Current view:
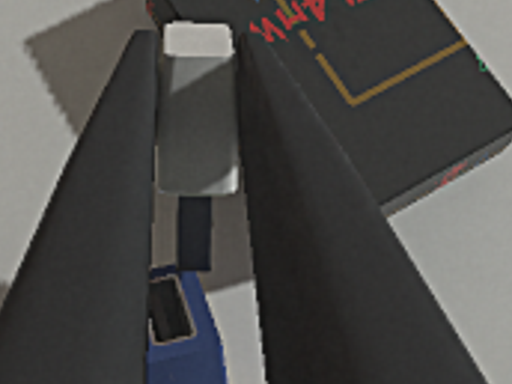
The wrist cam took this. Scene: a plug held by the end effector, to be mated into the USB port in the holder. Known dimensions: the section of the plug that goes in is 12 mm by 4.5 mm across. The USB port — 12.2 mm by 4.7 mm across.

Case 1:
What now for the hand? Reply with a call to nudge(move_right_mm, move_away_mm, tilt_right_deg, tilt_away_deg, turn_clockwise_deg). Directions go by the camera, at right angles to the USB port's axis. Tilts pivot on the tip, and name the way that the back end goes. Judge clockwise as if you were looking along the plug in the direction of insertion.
nudge(-4.8, -9.4, -9, -3, -11)

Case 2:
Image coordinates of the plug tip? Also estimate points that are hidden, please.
(192, 248)

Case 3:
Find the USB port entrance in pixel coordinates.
(165, 309)

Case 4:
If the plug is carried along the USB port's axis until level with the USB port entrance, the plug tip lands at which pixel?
(194, 259)

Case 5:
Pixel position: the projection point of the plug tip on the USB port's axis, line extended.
(163, 297)
